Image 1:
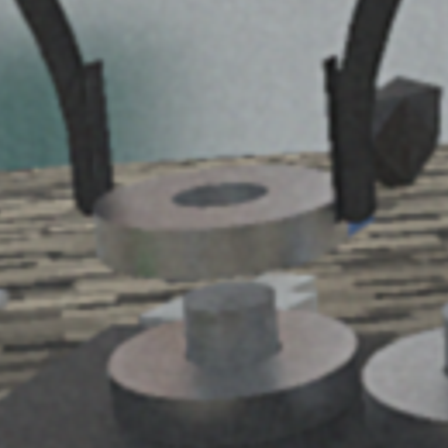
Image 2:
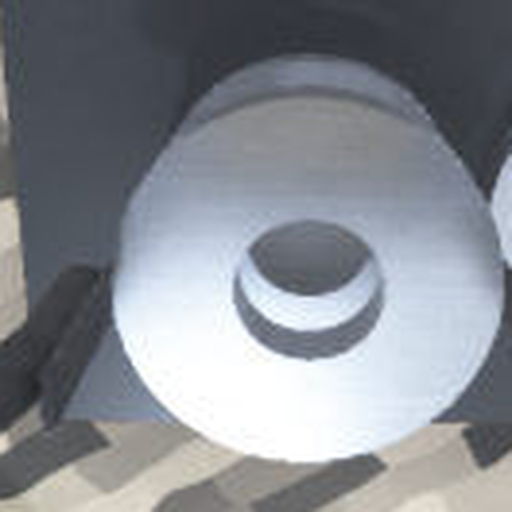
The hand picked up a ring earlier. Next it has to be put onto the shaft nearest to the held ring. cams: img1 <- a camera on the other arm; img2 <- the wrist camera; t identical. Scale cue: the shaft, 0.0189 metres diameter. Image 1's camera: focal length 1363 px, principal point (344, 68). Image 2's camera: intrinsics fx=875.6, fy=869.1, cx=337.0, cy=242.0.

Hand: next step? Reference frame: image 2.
It's lined up and straight, so guide it straight on.
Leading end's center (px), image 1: (224, 242)
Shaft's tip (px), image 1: (228, 295)
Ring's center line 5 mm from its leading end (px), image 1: (222, 217)
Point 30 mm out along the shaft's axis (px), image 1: (216, 150)
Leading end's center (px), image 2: (309, 265)
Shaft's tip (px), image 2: (309, 239)
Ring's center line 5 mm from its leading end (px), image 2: (309, 278)
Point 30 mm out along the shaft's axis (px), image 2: (309, 321)
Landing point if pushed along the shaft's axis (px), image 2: (309, 239)
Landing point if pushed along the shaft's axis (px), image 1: (228, 295)
